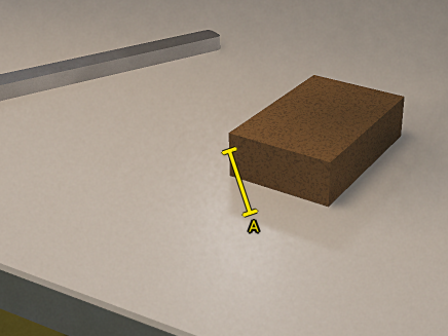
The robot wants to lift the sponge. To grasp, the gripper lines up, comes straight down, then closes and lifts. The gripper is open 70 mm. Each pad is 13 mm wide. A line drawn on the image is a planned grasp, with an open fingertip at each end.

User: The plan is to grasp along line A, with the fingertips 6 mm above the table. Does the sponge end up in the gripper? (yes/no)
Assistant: no
